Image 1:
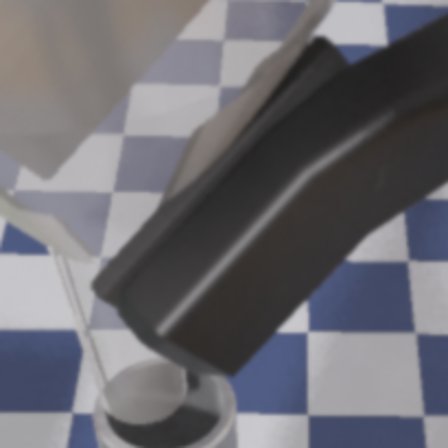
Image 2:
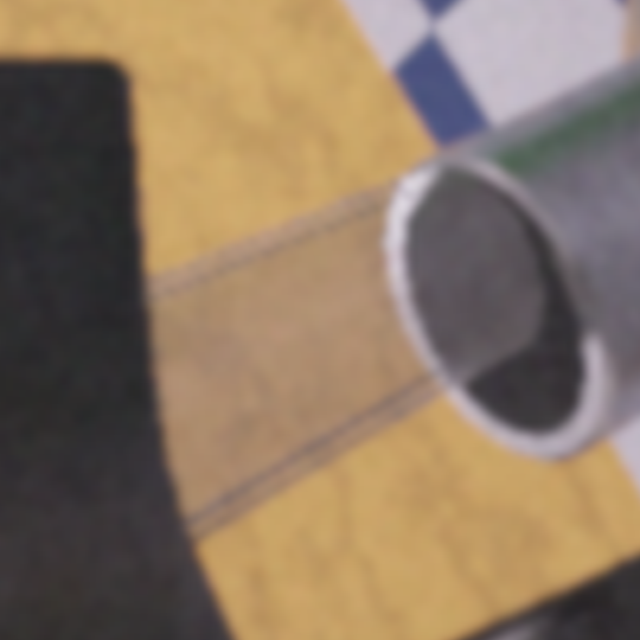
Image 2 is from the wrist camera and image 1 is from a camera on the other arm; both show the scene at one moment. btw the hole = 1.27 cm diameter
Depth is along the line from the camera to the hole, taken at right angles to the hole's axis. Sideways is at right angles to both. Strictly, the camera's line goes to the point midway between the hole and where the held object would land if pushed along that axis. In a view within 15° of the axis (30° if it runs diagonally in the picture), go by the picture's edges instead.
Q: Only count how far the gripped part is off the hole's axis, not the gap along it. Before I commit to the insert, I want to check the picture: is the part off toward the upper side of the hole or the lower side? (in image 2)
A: It's off toward the upper side in the picture.
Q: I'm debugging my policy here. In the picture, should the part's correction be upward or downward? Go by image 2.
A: Downward
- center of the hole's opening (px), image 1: (164, 405)
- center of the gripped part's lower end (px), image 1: (143, 390)
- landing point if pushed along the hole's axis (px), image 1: (144, 392)
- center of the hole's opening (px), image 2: (490, 309)
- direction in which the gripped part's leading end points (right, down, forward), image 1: [-0.03, 0.61, 0.80]
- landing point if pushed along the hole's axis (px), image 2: (482, 250)
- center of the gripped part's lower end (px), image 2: (476, 253)
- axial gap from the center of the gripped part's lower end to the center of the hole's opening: 0.4 mm
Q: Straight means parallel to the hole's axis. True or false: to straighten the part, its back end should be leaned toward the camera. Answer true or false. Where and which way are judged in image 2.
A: true
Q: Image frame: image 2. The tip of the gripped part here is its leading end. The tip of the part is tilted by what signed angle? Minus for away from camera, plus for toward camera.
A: +3°
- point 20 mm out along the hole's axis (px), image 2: (181, 480)
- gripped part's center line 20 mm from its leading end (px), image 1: (115, 256)
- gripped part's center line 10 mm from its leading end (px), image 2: (320, 332)
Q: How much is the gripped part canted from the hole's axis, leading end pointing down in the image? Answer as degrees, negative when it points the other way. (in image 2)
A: 1
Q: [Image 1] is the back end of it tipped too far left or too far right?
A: left
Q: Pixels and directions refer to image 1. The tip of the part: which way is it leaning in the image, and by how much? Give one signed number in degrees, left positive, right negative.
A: -2°
